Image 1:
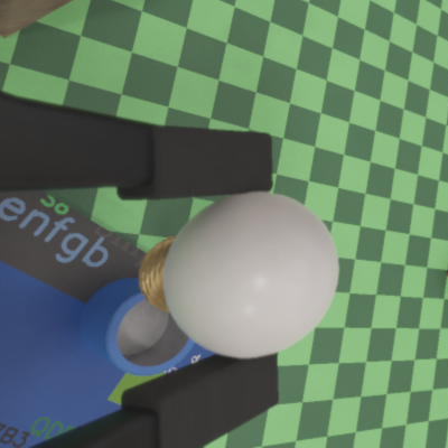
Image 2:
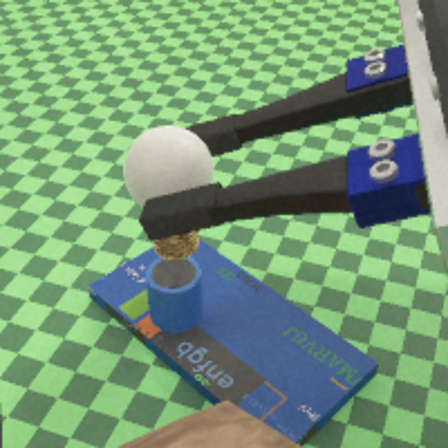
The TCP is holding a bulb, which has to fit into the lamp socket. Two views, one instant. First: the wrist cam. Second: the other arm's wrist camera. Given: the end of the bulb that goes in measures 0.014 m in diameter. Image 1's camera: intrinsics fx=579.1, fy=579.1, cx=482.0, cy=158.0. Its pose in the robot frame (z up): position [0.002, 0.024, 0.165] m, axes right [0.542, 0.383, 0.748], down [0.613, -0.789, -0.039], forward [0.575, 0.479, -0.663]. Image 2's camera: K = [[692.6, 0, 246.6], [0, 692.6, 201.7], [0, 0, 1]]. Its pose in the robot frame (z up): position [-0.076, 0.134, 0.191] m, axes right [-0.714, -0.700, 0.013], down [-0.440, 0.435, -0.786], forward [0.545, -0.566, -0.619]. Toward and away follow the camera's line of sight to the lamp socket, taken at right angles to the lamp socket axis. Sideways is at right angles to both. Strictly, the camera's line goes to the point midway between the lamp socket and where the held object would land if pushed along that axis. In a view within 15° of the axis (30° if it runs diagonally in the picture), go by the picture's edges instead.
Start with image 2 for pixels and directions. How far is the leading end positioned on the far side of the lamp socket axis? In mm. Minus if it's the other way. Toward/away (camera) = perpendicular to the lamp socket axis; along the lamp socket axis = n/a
-17
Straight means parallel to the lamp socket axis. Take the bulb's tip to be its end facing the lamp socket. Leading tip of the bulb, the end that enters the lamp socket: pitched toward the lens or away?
Away
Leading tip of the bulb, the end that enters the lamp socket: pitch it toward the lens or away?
Toward the lens
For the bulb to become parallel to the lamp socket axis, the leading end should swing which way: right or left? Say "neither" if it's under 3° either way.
neither
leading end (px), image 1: (178, 273)
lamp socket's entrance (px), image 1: (156, 330)
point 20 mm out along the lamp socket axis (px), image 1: (194, 346)
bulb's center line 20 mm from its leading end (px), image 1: (227, 272)
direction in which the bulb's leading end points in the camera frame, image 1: [-0.74, 0.14, 0.66]
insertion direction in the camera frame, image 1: [-0.75, 0.04, 0.66]
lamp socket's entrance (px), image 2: (173, 272)
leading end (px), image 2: (176, 244)
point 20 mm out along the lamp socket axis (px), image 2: (170, 227)
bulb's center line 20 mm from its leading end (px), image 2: (171, 196)
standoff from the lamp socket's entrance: 27 mm
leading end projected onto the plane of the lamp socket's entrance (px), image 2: (180, 308)
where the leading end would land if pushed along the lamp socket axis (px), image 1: (127, 261)
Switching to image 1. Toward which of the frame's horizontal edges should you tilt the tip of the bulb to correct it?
Toward the top edge
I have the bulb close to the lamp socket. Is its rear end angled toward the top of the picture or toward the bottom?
Top
